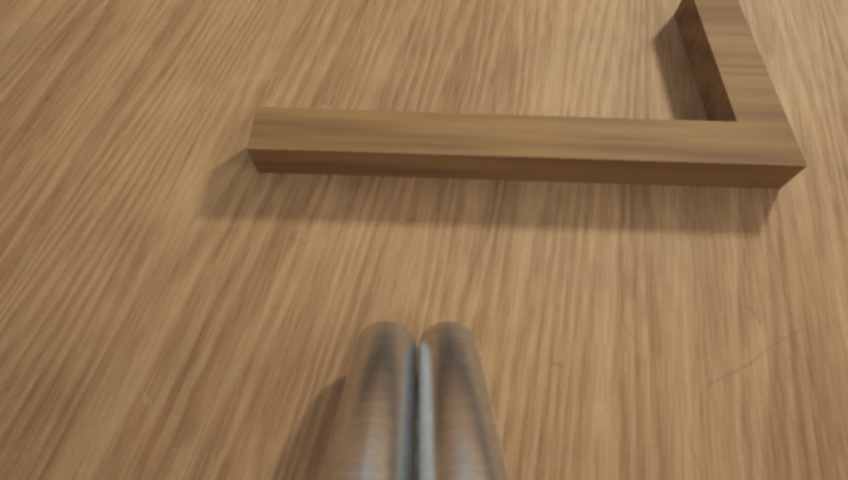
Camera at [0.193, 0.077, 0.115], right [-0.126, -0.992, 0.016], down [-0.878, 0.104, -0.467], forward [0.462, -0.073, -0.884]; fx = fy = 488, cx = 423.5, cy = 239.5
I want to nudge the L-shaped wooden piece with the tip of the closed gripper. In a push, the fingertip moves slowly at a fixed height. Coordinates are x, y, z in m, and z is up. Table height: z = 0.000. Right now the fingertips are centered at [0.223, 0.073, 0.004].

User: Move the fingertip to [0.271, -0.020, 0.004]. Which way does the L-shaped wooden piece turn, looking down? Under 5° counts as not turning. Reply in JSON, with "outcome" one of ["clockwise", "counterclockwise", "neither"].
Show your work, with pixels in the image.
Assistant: The push goes from [417, 345] to [716, 144].
In the image, it goes mostly right.
The center of mass is at [584, 121].
The push's line passes below the center of mass.
Pushing right, below the center of mass, turns it counterclockwise.
Answer: {"outcome": "counterclockwise"}

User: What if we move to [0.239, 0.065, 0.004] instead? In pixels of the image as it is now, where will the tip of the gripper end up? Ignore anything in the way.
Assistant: [441, 280]

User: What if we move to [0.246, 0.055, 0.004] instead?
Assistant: [478, 248]
